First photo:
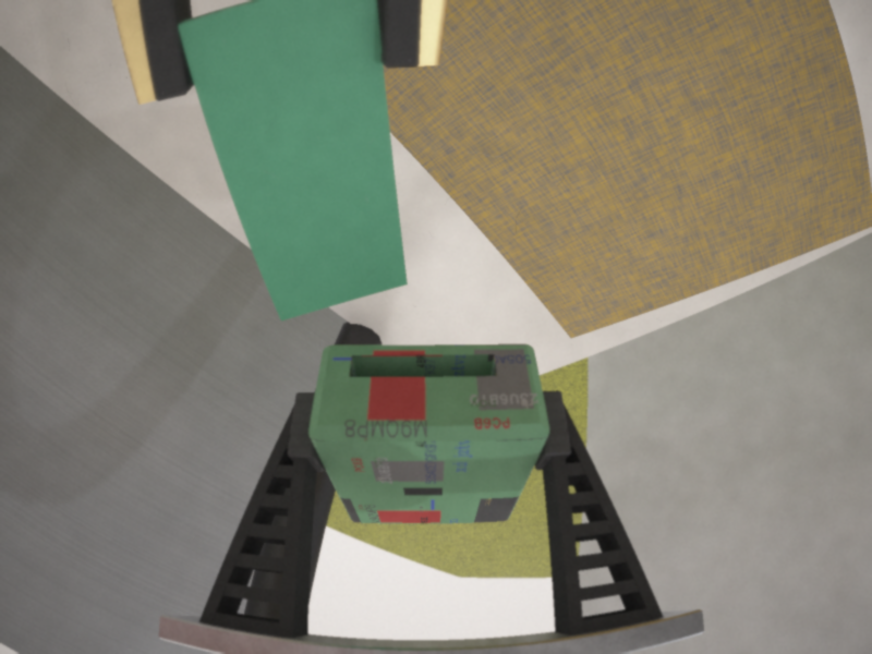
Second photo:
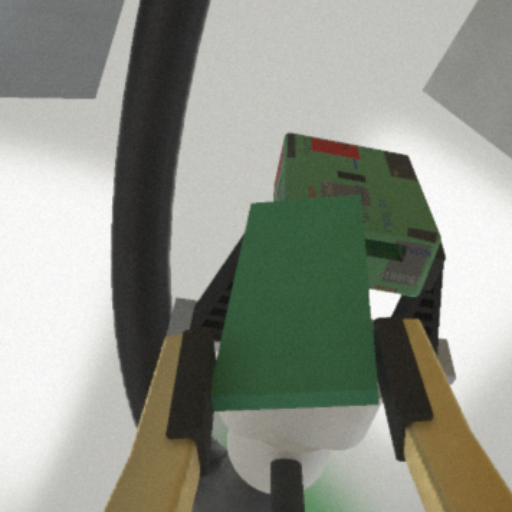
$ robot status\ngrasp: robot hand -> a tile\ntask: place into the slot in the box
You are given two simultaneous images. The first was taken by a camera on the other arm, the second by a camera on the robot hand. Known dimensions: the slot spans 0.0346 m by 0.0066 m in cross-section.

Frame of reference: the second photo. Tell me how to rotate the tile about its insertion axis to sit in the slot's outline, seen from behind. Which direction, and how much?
Clockwise, 19 degrees
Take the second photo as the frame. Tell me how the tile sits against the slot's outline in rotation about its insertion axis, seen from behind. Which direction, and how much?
Counterclockwise, 19 degrees
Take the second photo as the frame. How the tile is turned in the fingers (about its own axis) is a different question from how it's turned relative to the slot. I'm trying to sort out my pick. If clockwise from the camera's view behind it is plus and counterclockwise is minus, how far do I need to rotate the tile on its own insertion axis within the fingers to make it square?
5°
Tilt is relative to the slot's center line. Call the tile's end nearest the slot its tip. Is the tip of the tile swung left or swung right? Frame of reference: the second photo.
It's swung right.
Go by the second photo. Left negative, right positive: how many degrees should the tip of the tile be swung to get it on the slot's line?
-3°
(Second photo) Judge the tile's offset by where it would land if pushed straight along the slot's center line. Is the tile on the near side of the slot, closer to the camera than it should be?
Yes
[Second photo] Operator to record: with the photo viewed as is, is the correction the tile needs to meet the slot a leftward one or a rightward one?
Rightward
